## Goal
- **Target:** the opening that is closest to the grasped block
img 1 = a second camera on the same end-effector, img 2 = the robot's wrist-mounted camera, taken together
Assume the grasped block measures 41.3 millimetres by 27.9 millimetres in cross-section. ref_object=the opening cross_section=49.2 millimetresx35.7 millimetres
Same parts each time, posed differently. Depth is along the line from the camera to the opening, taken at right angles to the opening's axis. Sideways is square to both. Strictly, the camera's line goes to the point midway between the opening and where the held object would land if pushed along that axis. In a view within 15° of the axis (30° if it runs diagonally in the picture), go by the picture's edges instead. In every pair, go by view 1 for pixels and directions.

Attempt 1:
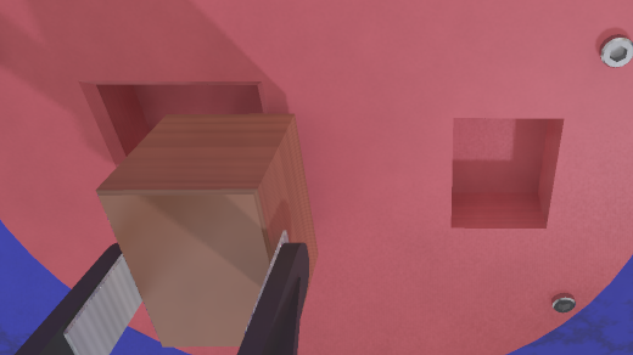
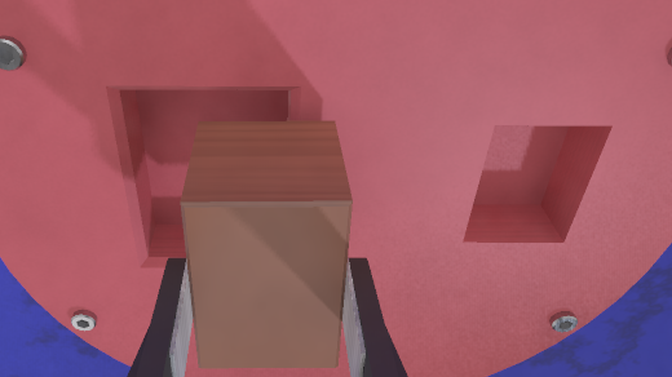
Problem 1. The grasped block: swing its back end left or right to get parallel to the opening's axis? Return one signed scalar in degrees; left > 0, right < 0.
-2

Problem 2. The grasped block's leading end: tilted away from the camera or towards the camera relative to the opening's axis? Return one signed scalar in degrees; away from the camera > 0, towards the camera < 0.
3

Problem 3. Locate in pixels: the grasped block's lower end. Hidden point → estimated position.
[249, 188]

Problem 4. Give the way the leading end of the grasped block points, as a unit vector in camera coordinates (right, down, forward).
[0.00, -0.50, 0.87]

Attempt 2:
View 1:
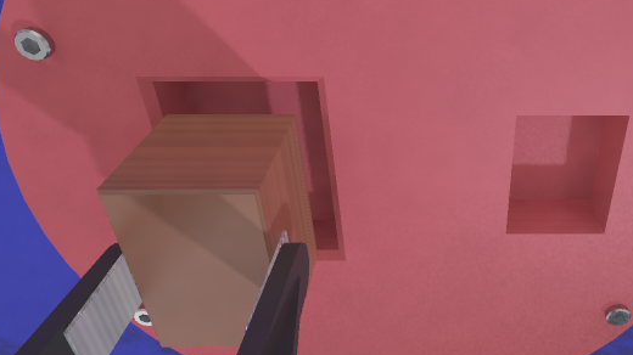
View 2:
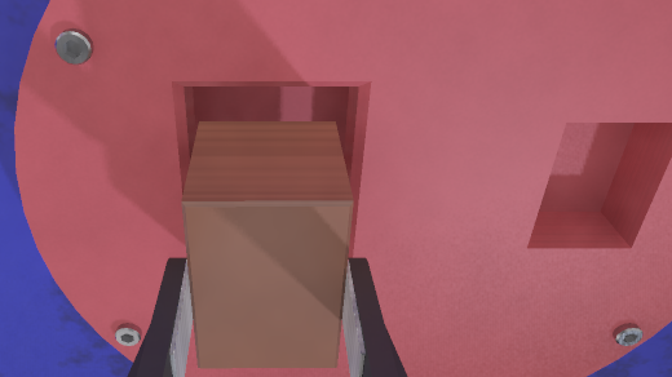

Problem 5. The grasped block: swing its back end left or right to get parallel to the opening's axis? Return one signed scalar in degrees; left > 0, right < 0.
0

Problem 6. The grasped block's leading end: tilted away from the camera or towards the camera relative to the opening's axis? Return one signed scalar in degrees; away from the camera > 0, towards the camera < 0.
0

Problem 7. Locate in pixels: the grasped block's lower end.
[249, 188]

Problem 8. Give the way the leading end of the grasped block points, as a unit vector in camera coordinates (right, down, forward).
[0.00, -0.50, 0.87]

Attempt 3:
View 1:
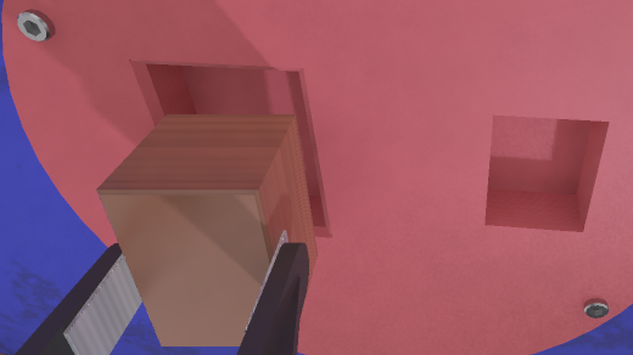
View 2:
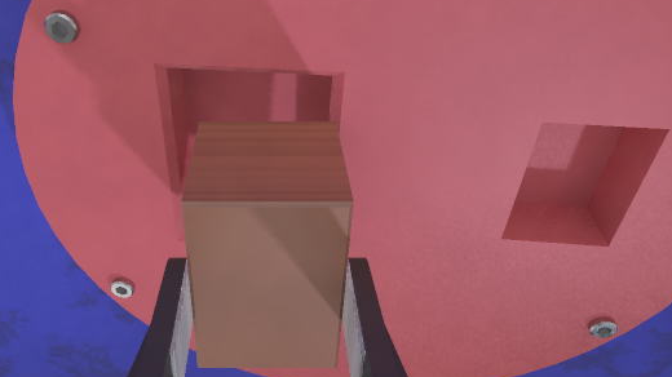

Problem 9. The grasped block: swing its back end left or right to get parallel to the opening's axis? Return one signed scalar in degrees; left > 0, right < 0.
2

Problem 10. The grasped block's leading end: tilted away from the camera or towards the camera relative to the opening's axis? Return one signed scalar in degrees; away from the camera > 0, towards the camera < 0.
7

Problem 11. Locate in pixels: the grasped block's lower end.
[249, 188]

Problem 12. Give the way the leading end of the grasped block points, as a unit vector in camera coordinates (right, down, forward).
[0.00, -0.50, 0.87]

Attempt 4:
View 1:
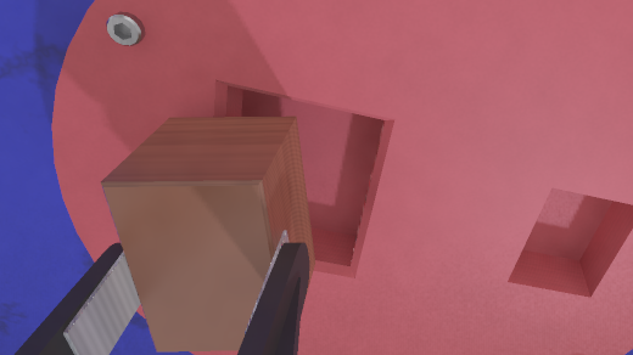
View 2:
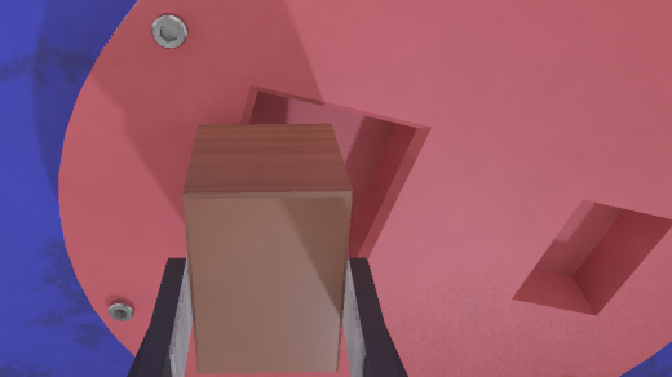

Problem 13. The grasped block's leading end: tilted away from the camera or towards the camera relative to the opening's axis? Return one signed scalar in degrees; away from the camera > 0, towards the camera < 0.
6

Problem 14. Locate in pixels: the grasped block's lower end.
[248, 194]

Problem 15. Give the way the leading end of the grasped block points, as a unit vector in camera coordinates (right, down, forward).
[-0.02, -0.43, 0.90]
